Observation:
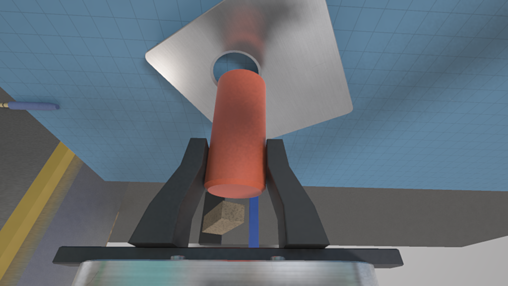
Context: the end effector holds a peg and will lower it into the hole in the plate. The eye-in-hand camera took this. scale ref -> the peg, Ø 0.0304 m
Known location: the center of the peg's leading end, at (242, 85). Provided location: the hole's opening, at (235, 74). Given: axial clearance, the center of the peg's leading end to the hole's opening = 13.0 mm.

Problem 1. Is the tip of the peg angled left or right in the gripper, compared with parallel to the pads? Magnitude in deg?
right, 1°
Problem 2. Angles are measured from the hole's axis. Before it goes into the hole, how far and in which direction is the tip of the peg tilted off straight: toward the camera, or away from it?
9° toward the camera
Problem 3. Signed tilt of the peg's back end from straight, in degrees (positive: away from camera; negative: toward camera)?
+9°
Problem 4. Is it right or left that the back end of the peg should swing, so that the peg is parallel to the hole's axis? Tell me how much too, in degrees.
0°
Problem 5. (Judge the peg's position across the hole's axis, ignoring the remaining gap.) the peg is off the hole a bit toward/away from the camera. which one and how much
toward, 1.9 mm
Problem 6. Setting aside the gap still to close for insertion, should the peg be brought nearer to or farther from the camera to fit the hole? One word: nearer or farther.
farther
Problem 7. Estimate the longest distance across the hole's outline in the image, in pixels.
46 px
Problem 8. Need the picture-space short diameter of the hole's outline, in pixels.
38 px
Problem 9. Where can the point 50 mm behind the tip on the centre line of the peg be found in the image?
(237, 156)
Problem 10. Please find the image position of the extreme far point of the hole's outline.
(234, 92)
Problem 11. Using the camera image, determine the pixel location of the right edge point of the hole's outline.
(258, 76)
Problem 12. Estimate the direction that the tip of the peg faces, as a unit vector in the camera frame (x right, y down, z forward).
[0.02, -0.89, 0.46]
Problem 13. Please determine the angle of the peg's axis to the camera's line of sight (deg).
48°
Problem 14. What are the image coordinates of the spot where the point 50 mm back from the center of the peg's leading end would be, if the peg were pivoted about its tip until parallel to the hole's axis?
(238, 149)
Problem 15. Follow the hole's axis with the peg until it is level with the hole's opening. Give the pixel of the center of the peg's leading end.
(242, 72)
